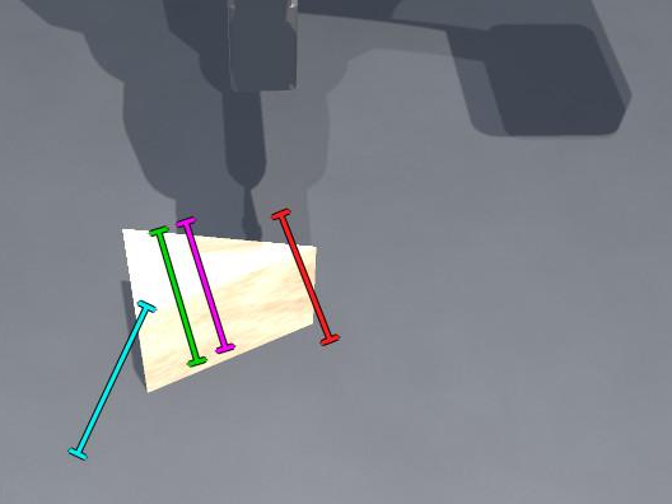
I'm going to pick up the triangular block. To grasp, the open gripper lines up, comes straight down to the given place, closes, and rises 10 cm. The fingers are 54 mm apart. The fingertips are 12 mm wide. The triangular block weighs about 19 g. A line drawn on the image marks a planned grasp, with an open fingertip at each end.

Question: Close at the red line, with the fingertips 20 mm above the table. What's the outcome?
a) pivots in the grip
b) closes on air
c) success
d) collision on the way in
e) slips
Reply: c
